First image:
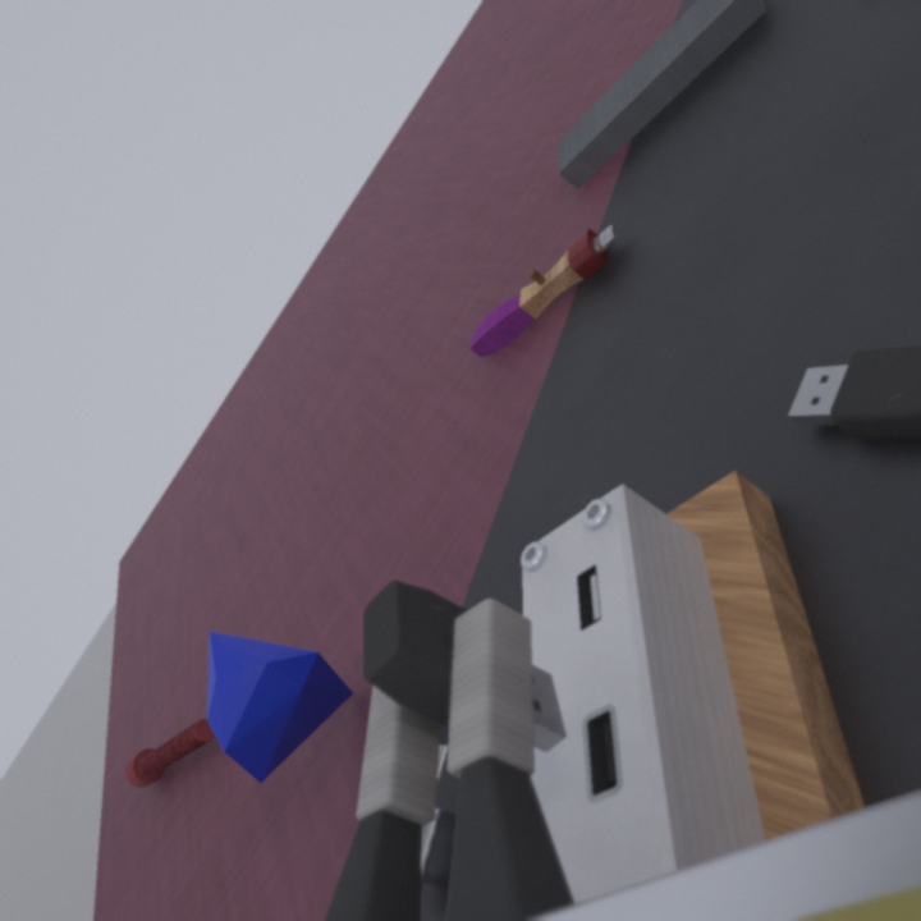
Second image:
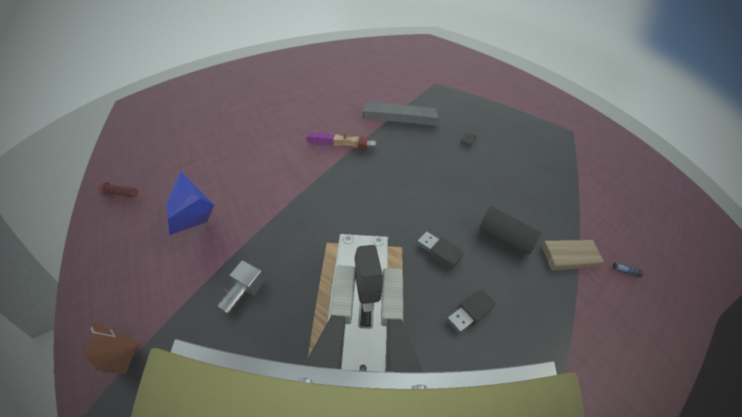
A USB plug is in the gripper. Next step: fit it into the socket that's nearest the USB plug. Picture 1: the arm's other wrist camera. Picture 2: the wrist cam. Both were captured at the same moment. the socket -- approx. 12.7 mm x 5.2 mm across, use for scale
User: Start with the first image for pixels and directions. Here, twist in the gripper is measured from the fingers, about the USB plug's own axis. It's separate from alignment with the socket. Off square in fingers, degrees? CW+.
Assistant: -12°
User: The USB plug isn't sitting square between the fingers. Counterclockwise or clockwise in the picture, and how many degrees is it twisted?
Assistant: Counterclockwise, 12°
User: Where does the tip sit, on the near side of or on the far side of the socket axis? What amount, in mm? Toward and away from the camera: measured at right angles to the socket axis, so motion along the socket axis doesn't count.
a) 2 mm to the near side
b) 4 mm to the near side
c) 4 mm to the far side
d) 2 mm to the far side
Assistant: d
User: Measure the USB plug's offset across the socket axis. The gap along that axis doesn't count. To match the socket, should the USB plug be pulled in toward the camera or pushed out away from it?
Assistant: Pulled in
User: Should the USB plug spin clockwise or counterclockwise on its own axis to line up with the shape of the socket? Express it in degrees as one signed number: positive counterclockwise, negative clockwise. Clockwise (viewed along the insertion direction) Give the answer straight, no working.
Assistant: -12
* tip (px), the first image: [549, 712]
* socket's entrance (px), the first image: [601, 752]
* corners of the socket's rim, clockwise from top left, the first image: [586, 721], [610, 709], [617, 786], [592, 797]
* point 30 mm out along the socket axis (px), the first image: [454, 680]
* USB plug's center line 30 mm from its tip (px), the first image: [393, 634]
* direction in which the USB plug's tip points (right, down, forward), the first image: [0.76, 0.49, 0.43]
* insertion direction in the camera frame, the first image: [0.76, 0.49, 0.43]
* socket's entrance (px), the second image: [366, 315]
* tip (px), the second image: [366, 300]
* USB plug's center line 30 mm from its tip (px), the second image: [368, 263]
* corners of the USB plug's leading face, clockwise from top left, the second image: [359, 289], [369, 288], [373, 310], [363, 312]
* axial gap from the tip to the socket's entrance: 11 mm
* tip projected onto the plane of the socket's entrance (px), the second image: [366, 310]
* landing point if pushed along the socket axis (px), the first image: [599, 737]
